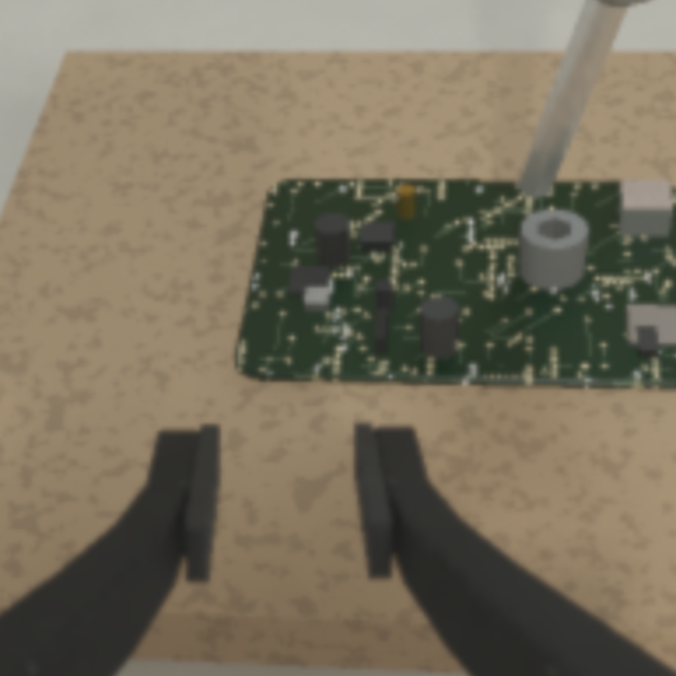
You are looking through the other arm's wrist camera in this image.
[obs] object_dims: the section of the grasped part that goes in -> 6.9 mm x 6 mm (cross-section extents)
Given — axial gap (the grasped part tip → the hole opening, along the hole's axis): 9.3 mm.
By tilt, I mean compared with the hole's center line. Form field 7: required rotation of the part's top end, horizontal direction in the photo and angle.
Left, 15°
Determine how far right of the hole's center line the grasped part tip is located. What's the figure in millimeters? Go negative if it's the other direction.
-4.6
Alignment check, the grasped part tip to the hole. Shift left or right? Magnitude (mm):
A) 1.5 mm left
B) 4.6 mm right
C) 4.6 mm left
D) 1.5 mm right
B
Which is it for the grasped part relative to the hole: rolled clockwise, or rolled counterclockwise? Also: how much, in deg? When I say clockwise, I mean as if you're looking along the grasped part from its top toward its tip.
Unclear from this view: somewhere between 33 degrees clockwise and 5 degrees counterclockwise. I'd look again from closer, or from another side.
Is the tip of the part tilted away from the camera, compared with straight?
Yes
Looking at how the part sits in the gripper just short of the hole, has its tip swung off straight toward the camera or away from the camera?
Its tip has swung 8° away from the camera.
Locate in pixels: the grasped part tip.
[532, 186]
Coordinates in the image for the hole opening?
[554, 228]
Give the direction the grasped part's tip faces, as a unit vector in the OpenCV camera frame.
[-0.18, 0.54, 0.82]
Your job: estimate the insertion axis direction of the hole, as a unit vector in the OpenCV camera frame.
[0.05, 0.68, 0.73]
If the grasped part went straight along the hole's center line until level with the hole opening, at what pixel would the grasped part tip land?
[529, 229]
